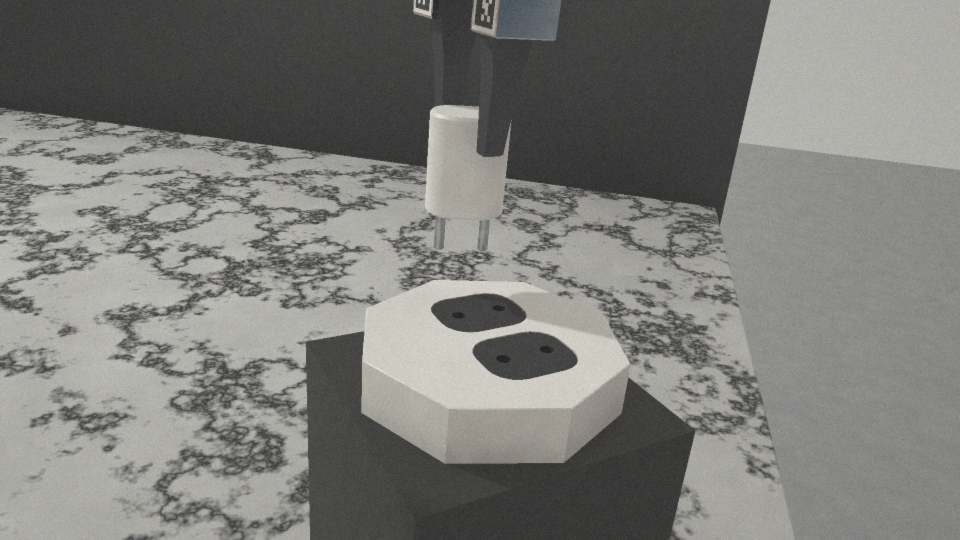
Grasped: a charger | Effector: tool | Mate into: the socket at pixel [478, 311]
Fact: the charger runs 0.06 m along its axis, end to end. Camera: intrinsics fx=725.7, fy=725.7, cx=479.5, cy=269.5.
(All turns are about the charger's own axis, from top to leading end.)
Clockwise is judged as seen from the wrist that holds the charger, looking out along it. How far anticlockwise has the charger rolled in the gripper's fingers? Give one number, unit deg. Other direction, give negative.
-24.5

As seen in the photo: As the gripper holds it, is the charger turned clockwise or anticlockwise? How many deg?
clockwise, 24.5°

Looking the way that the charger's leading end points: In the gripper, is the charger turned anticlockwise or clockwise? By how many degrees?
clockwise, 24.5°

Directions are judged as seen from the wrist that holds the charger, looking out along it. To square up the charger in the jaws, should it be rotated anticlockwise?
yes
